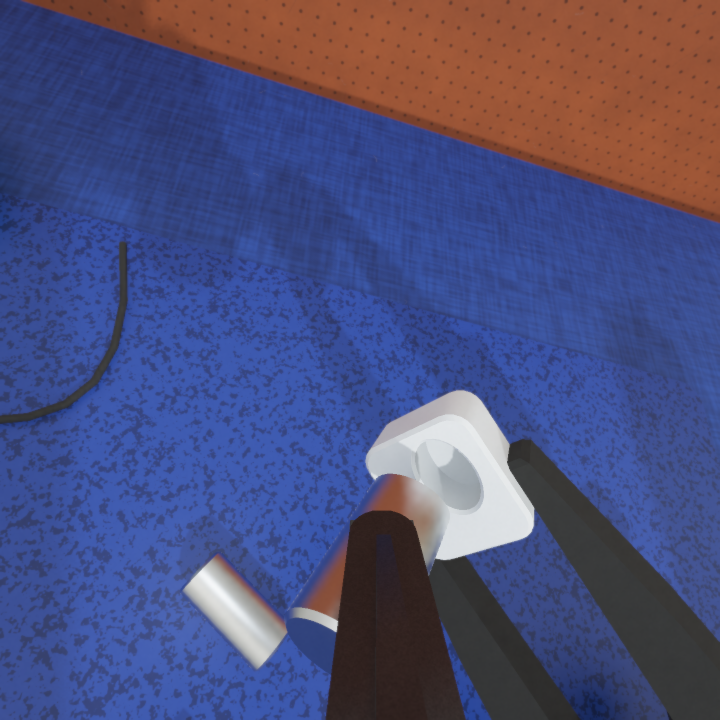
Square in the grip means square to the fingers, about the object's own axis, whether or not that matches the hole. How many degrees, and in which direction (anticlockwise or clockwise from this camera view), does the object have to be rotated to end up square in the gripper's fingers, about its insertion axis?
15.9°, anticlockwise

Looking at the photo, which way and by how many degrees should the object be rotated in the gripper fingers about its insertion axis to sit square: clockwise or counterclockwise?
counterclockwise, 15.9°

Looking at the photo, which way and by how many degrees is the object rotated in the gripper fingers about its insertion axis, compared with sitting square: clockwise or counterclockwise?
clockwise, 15.9°

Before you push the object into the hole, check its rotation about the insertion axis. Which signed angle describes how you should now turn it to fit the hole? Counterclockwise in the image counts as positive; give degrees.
-37.1°

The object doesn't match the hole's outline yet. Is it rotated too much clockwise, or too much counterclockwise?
It's rotated too much counterclockwise.

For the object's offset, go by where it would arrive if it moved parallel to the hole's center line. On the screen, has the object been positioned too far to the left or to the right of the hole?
It has been positioned too far to the left.

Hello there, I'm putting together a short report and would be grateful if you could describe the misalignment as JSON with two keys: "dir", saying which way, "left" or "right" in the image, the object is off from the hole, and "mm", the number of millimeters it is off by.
{"dir": "left", "mm": 6.8}

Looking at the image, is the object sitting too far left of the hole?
Yes

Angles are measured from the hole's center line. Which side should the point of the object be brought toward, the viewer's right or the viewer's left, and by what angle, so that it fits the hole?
The viewer's left, 2.6°

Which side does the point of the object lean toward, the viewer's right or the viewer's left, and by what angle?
The viewer's right, 2.6°

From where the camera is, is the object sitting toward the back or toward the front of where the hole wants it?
back
